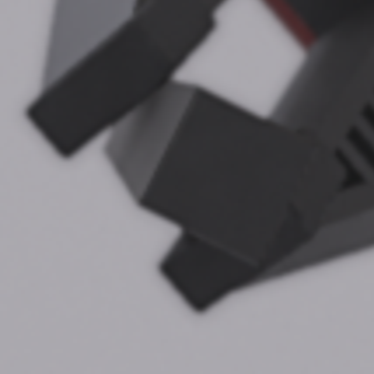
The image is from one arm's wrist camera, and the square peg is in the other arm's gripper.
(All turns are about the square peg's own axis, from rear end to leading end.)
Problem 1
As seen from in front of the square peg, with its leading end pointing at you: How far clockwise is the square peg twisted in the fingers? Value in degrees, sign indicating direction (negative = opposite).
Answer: -23
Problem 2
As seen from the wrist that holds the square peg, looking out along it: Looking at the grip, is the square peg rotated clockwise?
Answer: Yes
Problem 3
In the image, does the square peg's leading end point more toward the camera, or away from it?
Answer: Toward
